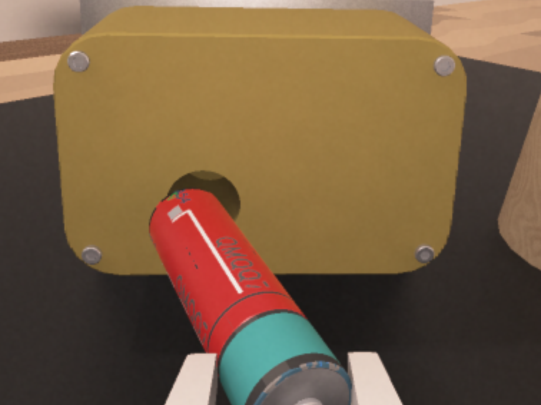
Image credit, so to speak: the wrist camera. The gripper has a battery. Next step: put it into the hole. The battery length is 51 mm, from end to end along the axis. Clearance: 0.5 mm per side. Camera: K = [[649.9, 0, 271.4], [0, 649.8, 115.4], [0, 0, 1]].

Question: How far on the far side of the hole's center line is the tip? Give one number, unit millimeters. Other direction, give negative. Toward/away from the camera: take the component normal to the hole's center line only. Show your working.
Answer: Tip at (185, 221), hole at (203, 205)
Gap along the axis ≈ 11.9 mm
Pushed straight in, it lands at (190, 194)
Its miss has a component of 8.3 px closer to the camera
Scale that way ≈ 4.45 px/mm
Offset = 8.3 / 4.45 = 1.9 mm
So: -1.9
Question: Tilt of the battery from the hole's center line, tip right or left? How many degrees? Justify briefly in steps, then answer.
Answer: Tip at (185, 221)
30 mm back along its center line: (243, 316)
If it were straight, that would be at (169, 316)
The difference has a component of 73.9 px right
At about 6.88 px/mm, that's 73.9 / 6.88 = 10.7 mm
Its back end leans asin(10.7 / 30) = 21° that way, so its tip points left
So: 21 degrees left
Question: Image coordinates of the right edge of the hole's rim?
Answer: (239, 209)
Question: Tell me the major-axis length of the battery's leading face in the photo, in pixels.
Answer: 78
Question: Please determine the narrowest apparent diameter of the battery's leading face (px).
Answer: 64
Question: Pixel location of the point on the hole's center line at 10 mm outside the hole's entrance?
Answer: (200, 227)
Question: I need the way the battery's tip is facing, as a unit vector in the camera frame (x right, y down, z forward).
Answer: [-0.40, -0.33, 0.86]
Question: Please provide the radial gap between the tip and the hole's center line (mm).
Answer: 3.4
